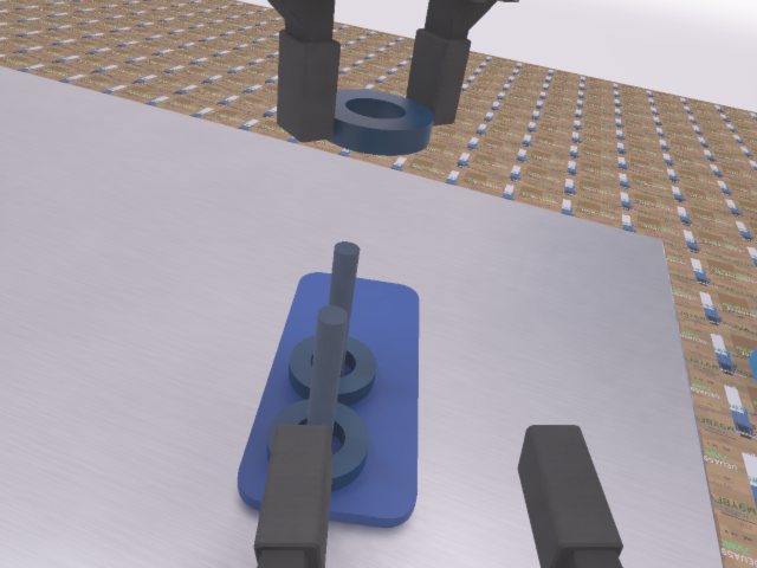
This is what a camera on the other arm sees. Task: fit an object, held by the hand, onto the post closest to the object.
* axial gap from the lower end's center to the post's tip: 42.3 mm
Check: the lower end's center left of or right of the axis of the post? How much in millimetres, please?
right, 3.4 mm
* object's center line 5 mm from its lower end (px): (374, 116)
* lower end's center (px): (372, 132)
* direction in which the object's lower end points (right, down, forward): [-0.14, 0.81, 0.56]
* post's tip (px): (347, 248)
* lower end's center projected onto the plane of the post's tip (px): (356, 251)
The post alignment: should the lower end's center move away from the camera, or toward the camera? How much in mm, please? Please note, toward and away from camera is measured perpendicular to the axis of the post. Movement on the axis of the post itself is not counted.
away, 1.6 mm
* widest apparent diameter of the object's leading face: 116 px
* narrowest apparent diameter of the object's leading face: 40 px
